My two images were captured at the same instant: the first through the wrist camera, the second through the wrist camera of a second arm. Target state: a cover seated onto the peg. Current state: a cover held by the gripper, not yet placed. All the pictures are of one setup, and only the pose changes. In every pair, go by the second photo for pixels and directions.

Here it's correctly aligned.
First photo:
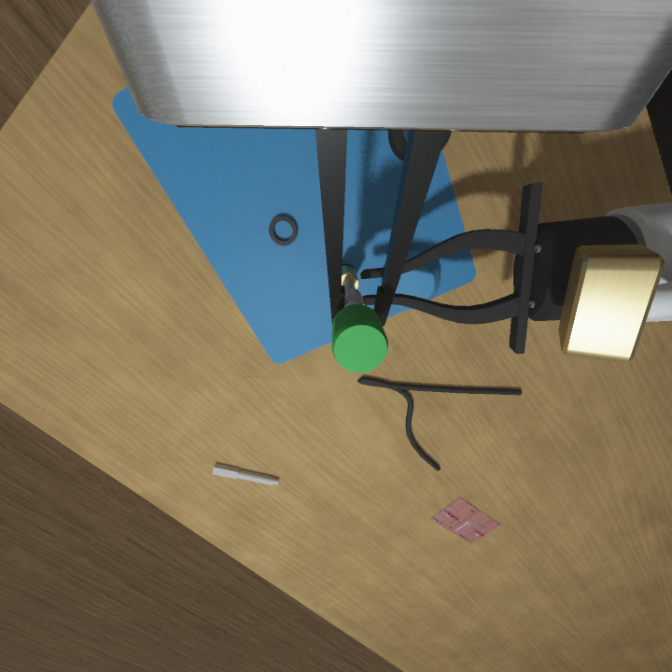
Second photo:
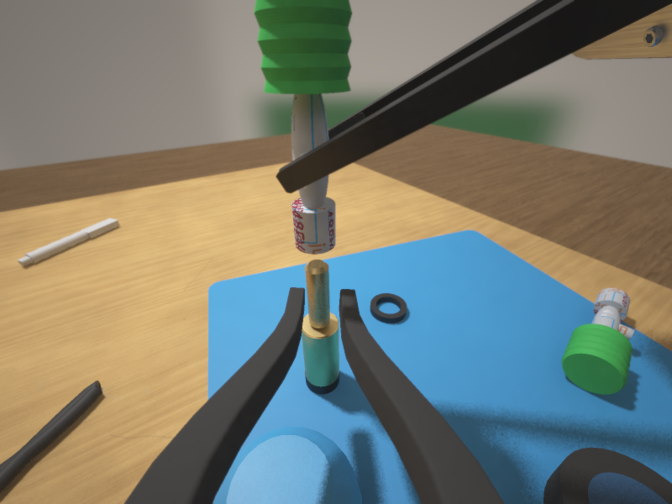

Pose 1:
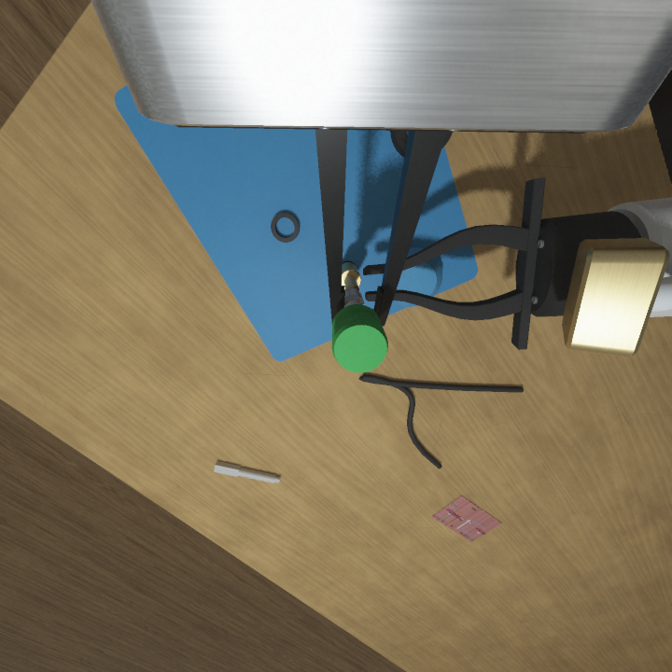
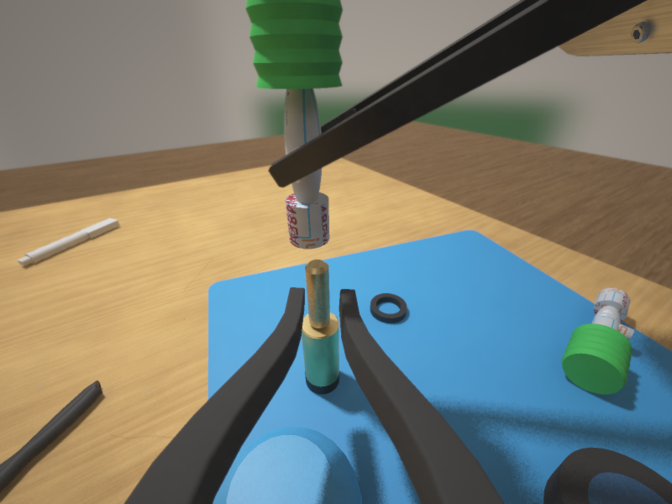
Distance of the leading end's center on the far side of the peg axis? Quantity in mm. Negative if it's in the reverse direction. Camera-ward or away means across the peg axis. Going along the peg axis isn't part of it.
2.2
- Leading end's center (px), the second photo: (309, 239)
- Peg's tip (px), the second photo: (316, 263)

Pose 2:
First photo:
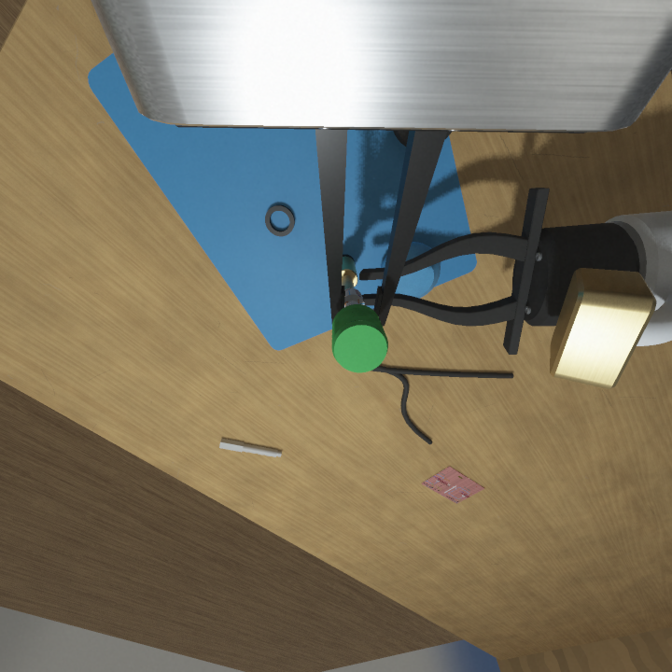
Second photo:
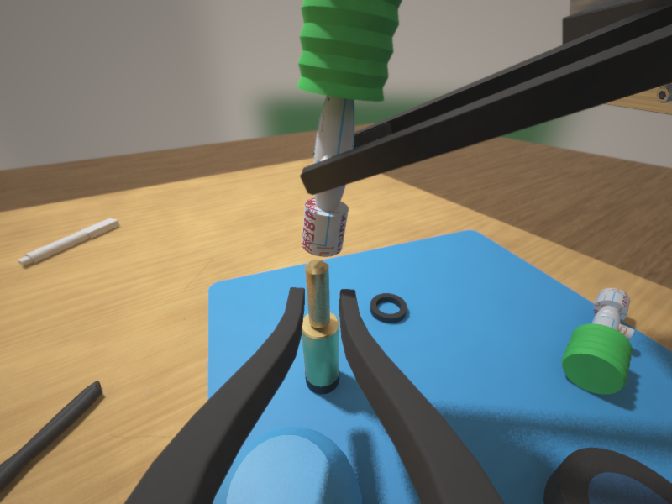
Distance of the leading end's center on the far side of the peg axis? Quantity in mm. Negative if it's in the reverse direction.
-1.3
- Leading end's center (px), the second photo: (321, 245)
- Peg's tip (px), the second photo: (316, 263)

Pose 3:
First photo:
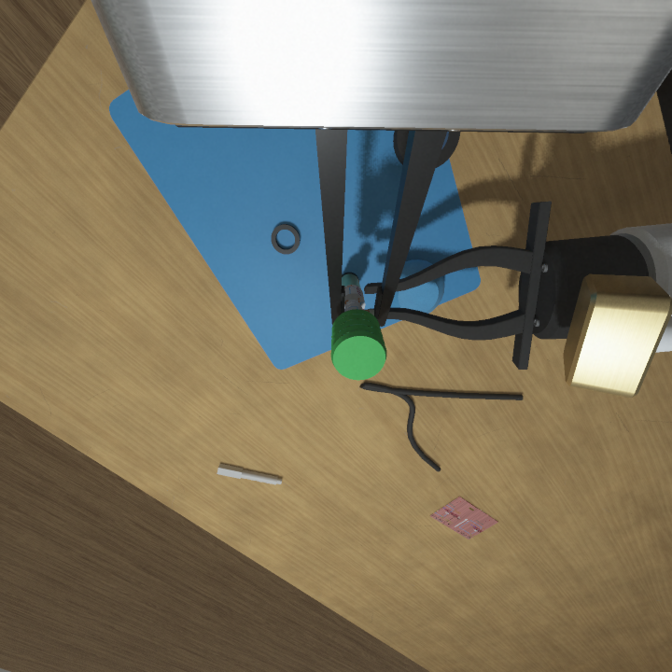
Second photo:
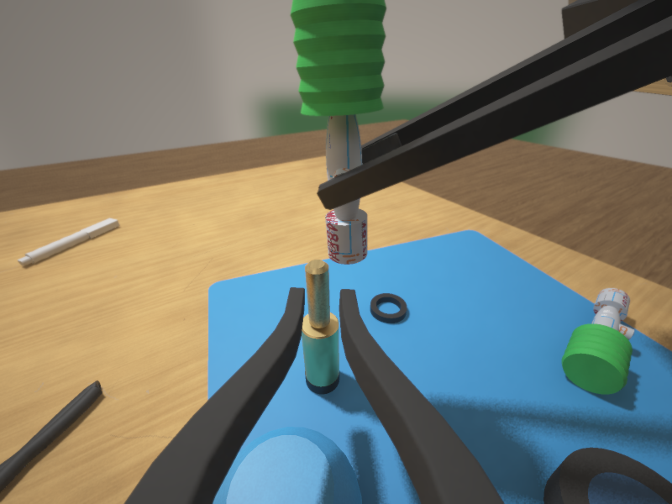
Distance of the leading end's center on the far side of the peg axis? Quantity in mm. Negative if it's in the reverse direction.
0.6
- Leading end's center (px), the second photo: (347, 253)
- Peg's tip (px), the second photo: (316, 263)

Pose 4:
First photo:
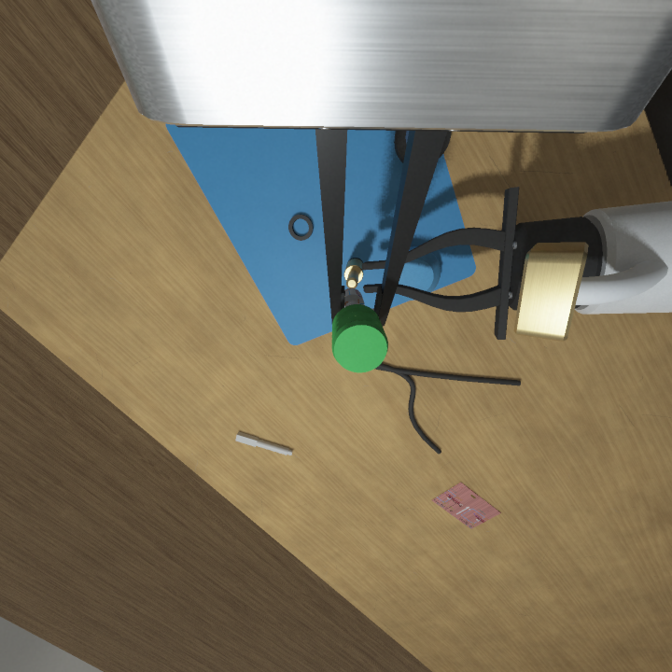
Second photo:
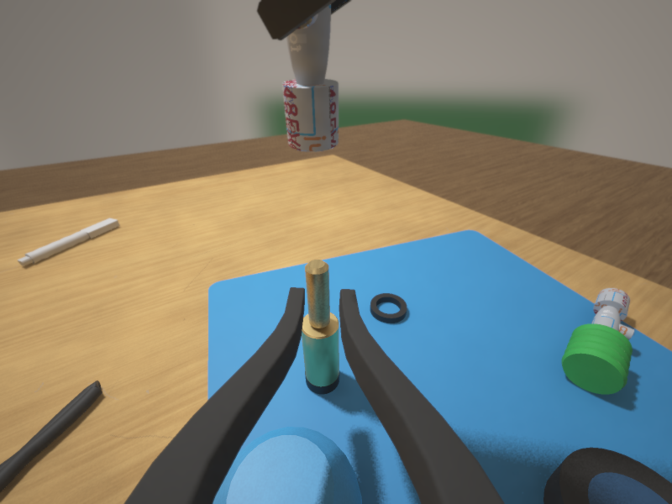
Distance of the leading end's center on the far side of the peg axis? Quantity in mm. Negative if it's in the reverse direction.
-1.7
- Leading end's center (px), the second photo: (313, 143)
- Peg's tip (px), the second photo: (316, 263)
